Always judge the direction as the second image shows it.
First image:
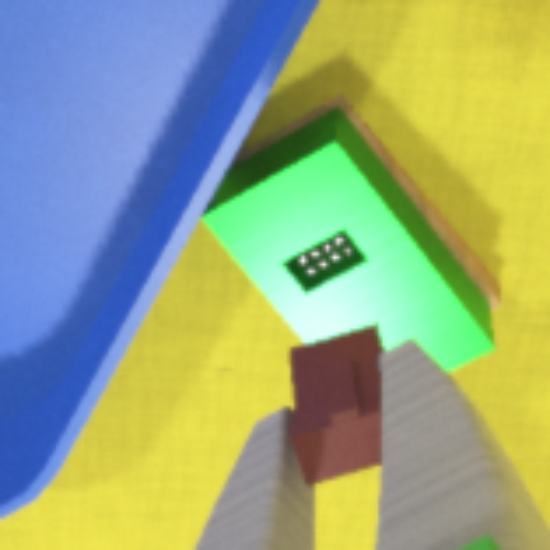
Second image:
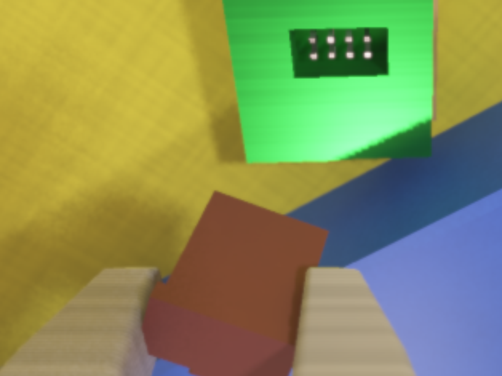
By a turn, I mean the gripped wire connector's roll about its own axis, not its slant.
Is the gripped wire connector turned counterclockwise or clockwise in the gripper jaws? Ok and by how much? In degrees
Clockwise, 20.3°
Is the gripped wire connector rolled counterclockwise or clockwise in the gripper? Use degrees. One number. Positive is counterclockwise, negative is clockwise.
-20.3
